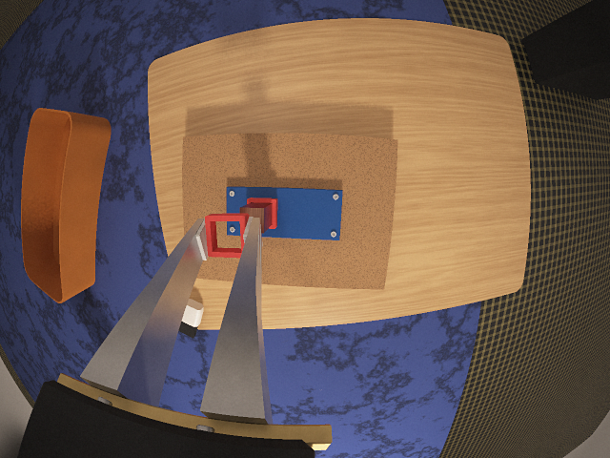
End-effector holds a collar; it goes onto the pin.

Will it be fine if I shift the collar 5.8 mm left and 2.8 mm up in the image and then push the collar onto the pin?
No. That move goes the wrong way. Move the collar 5.8 mm right and 2.8 mm up in the image. Then slide it straight on.
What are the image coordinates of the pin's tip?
(251, 220)
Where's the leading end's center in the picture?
(230, 233)
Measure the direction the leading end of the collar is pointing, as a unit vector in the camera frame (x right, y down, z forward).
[0.06, -0.22, 0.97]
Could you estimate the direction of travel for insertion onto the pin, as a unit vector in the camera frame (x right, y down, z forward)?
[0.06, -0.22, 0.97]
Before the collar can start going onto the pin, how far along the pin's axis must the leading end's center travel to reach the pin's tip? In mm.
28.7 mm
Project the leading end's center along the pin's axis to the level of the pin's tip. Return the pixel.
(243, 224)
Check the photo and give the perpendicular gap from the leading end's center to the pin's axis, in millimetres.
6.5 mm
